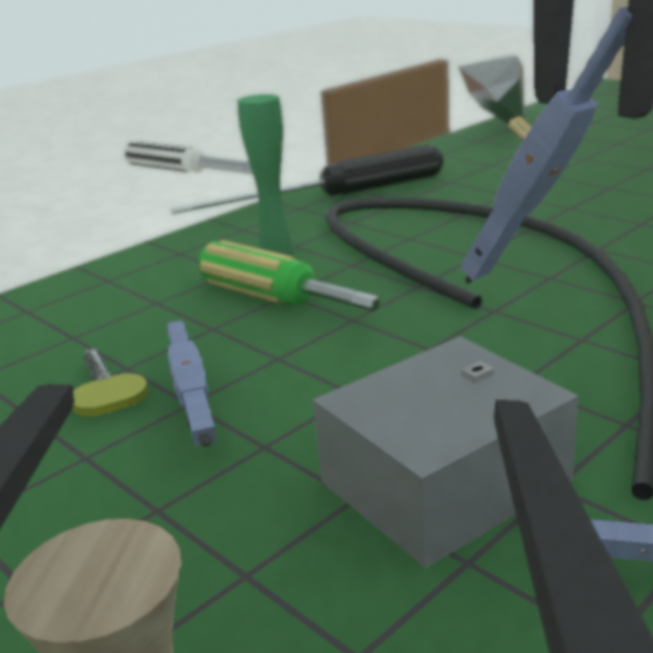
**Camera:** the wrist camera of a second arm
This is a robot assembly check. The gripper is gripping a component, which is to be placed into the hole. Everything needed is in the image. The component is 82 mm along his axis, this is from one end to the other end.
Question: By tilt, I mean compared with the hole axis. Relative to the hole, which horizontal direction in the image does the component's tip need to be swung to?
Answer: Right
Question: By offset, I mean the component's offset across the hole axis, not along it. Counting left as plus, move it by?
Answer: -2 mm
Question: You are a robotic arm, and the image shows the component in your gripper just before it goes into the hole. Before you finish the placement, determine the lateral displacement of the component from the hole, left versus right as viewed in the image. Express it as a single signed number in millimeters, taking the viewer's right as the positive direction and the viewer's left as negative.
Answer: -2 mm
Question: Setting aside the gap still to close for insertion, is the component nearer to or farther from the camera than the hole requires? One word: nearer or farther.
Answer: farther
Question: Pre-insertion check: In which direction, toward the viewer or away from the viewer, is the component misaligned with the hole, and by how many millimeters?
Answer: Away from the viewer, 3 mm
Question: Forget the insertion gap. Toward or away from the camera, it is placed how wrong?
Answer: Too far away from the camera
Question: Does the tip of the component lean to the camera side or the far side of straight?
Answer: It leans to the far side, by 23°.
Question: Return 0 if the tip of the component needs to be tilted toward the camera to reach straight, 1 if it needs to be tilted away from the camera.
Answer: 0
